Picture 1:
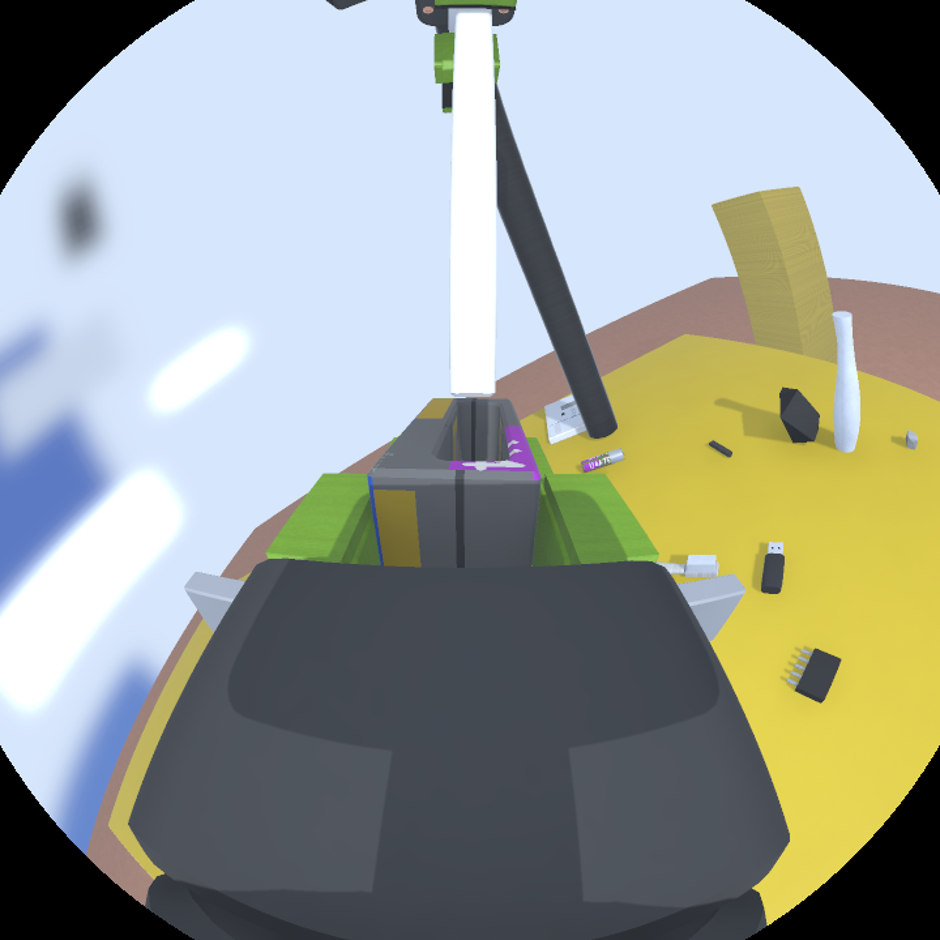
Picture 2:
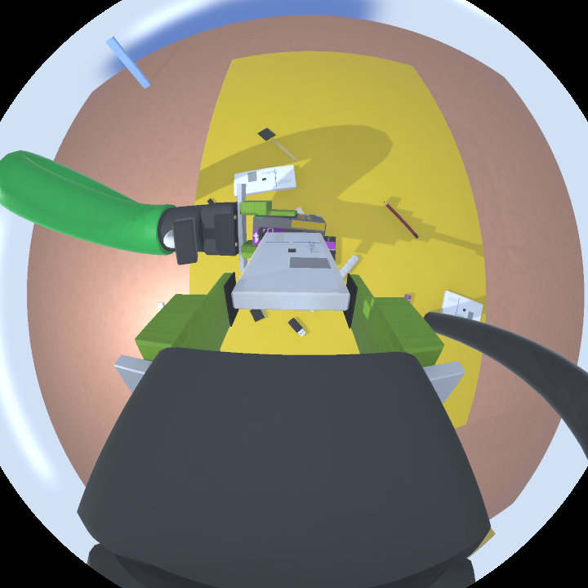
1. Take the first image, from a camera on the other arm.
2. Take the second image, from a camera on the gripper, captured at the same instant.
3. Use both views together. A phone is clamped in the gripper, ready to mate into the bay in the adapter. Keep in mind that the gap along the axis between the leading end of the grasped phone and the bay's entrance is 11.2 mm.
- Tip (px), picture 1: (469, 382)
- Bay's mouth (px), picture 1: (476, 421)
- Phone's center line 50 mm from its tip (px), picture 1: (469, 227)
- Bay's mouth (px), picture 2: (287, 236)
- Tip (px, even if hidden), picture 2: (293, 236)
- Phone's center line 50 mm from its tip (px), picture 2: (292, 249)
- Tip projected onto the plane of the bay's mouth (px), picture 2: (293, 234)
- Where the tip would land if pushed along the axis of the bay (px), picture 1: (468, 416)
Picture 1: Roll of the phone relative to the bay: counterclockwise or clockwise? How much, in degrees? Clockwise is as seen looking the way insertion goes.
Counterclockwise, 4°
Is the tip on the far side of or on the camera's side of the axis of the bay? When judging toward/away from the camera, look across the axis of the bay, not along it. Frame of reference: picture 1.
Far side
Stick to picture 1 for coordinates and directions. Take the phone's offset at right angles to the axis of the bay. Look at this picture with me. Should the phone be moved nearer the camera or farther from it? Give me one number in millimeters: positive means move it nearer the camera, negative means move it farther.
+7.3 mm
